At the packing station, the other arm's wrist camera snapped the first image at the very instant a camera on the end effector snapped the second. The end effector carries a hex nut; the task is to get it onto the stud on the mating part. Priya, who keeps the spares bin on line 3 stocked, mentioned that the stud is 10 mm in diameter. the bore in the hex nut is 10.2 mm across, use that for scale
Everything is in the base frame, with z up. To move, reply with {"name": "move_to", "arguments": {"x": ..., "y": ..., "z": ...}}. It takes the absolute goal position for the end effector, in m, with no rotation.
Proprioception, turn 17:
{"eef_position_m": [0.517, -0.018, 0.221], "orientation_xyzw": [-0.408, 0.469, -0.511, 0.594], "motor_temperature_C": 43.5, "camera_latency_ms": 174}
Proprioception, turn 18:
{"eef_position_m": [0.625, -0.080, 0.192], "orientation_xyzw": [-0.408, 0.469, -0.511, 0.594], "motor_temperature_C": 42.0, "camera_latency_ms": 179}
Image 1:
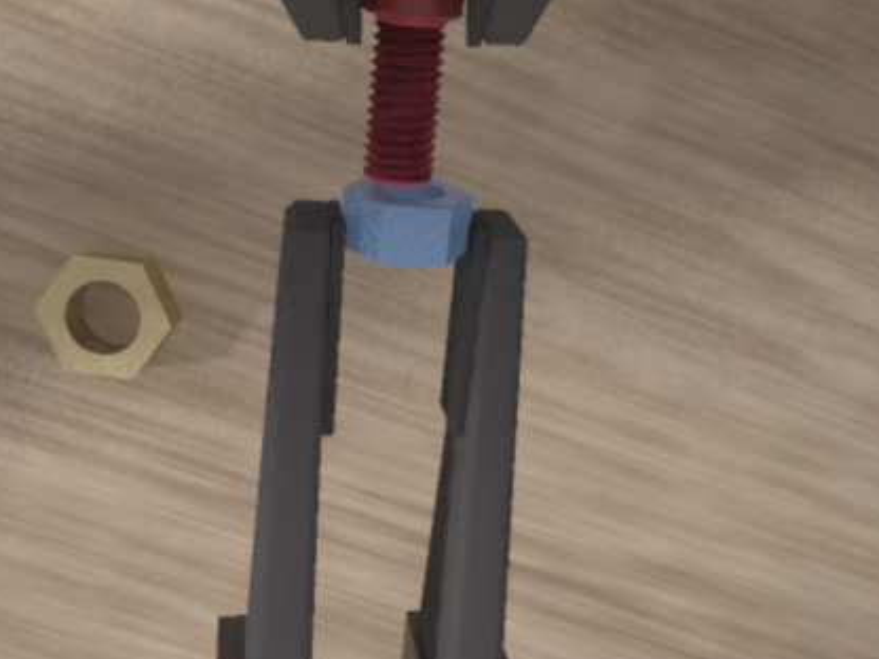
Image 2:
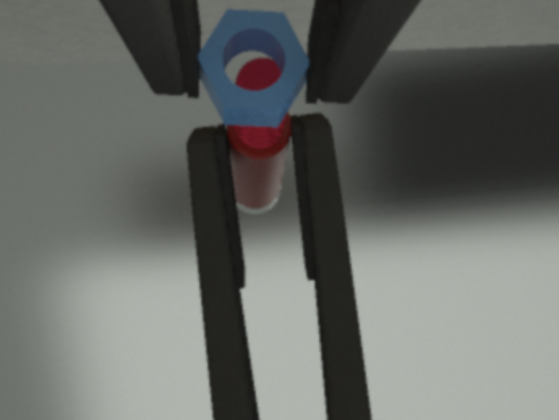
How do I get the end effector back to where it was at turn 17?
{"name": "move_to", "arguments": {"x": 0.517, "y": -0.018, "z": 0.221}}
